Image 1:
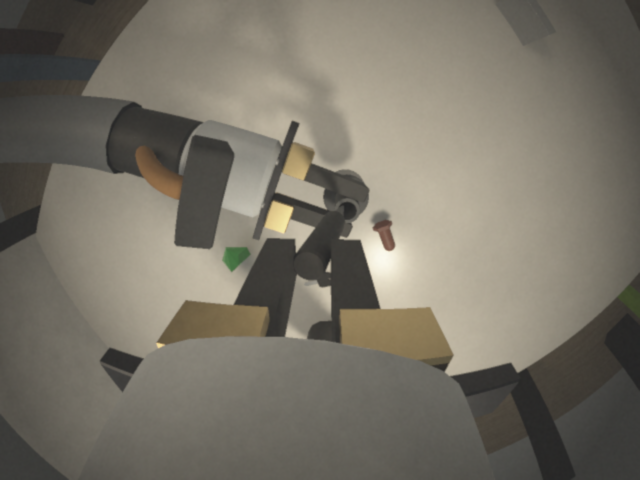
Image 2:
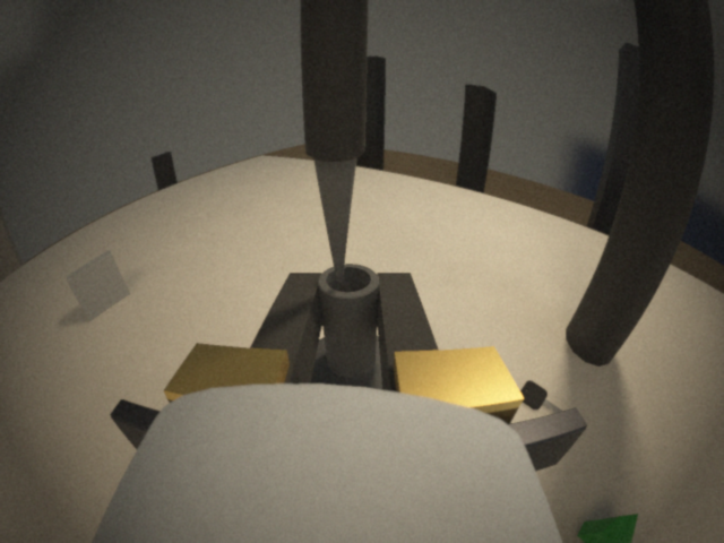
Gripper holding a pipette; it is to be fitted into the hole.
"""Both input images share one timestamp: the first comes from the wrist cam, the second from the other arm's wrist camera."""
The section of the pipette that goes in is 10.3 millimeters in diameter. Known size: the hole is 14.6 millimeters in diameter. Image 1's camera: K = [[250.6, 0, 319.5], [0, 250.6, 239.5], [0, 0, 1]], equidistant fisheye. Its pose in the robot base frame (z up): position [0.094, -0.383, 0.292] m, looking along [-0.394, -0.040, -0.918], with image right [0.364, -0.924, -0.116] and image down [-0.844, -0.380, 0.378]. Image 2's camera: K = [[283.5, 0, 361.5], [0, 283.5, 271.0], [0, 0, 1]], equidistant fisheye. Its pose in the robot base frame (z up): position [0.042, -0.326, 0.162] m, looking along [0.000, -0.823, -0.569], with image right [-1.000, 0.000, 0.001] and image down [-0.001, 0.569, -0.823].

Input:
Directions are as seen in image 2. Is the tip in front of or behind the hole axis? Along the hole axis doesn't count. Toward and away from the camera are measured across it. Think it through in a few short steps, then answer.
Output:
Image 2: tip at [339, 279], hole at [348, 278]
Image 1: tip at [342, 206], hole at [347, 210]
Let g be the gap along the axis, d the offset away from image 2's camera, and s the offset to the right in image 2
s ≈ -2.8 mm
In image 2 it looks -0.2 mm out along the axis: 0.83 g + 0.56 d + 0.01 s = -0.2
In image 1 it looks -3.1 mm across the axis (right is positive): 0.92 d - 0.4 s = -3.1
Solving: g = 2.9 mm, d = -4.6 mm
Answer: In front
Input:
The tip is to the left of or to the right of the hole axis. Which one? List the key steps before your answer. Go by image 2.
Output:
Tip at [339, 279], hole at [348, 278]
Gap along the axis ≈ 2.8 mm
Pushed straight in, it lands at [340, 287]
Its miss has a component of 8.7 px to the left
Scale that way ≈ 3.14 px/mm
Offset = 8.7 / 3.14 = 2.8 mm
Answer: Left
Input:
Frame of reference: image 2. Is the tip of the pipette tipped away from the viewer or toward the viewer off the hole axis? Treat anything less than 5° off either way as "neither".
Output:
Away
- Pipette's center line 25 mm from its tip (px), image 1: [337, 215]
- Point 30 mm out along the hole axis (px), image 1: [348, 224]
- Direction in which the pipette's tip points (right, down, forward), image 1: [0.22, -0.35, 0.91]
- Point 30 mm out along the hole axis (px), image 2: [346, 188]
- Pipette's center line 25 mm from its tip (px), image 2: [336, 206]
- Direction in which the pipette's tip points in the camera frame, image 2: [-0.02, 0.76, 0.65]
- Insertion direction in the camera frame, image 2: [0.00, 0.84, 0.54]
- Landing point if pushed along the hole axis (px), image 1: [342, 205]
